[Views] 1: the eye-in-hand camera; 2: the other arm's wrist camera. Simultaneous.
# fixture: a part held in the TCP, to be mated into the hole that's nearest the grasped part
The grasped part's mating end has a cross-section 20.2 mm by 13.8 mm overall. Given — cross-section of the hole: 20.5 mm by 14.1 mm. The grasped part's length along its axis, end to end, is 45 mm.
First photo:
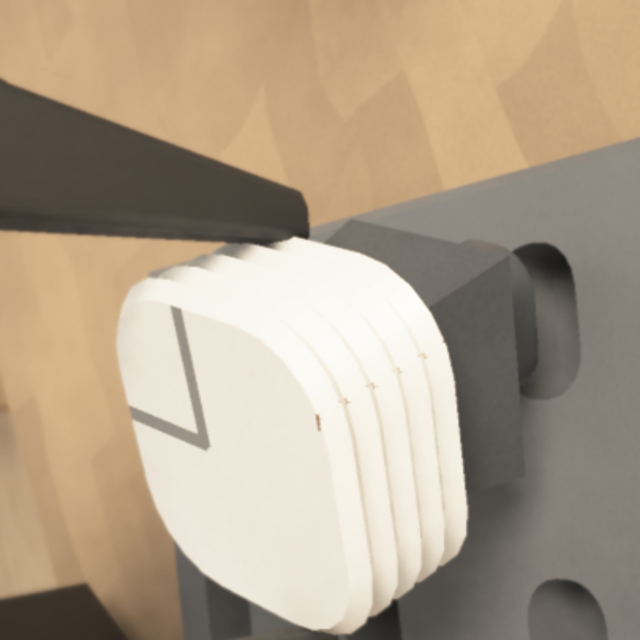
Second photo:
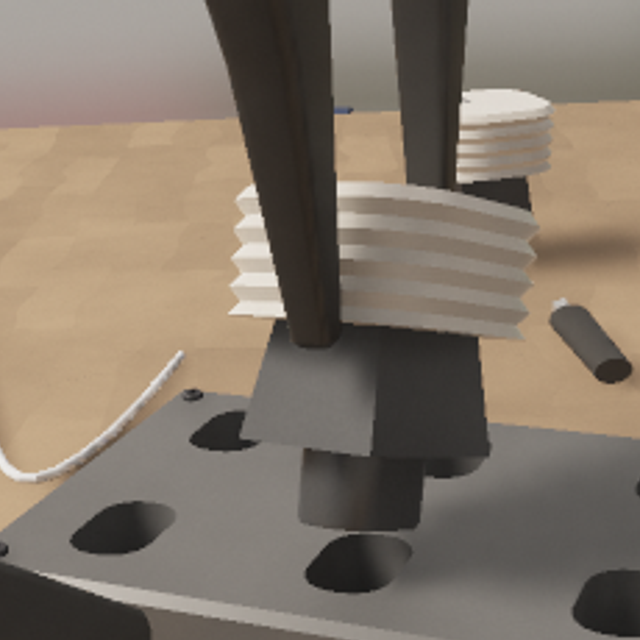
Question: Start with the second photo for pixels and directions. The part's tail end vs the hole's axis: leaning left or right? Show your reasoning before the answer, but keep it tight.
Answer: Tip at (358, 524)
30 mm back along its center line: (379, 313)
If it were straight, that would be at (355, 322)
The difference has a component of 24.2 px right
At about 7.13 px/mm, that's 24.2 / 7.13 = 3.4 mm
Its tail end leans asin(3.4 / 30) = 7° that way, so its tip points left
So: right

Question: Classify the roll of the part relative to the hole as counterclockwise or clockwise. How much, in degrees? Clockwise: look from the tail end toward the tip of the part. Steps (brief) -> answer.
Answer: Across its tip, its midline runs from (325, 518) to (392, 531)
Matched to the hole, that would run from (318, 519) to (399, 530)
So it's rolled about 20° clockwise
So: clockwise, 20°

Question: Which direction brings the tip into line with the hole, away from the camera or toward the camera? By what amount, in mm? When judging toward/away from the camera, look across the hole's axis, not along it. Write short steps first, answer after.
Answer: The second photo: tip at (358, 524), hole at (359, 562)
The first photo: tip at (495, 313), hole at (537, 321)
Let g be the gap along the axis, d the offset away from the second photo's camera, and s the offset to the right in the second photo
s ≈ 0.0 mm
In the second photo it looks 5.6 mm out along the axis: 0.89 g + 0.45 d = 5.6
In the first photo it looks -1.4 mm across the axis (down is positive): 0.91 d + 0.42 s = -1.4
Solving: g = 7.1 mm, d = -1.5 mm
So: away, 1.5 mm

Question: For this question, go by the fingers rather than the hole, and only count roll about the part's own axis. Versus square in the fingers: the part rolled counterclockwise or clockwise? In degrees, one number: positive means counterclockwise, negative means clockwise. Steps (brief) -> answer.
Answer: Across its tip, its midline runs from (325, 518) to (392, 531)
Square in the fingers, that would run from (318, 519) to (399, 530)
So it's rolled about 20° clockwise
So: -20

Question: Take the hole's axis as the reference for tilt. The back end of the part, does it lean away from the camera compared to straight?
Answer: Yes

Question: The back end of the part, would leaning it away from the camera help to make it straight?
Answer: No
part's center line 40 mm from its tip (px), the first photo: (261, 448)
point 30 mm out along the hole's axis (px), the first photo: (357, 330)
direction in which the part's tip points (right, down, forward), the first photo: [0.66, -0.42, 0.62]
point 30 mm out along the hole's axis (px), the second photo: (356, 369)
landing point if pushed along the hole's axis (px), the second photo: (359, 566)
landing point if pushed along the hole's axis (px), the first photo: (533, 311)
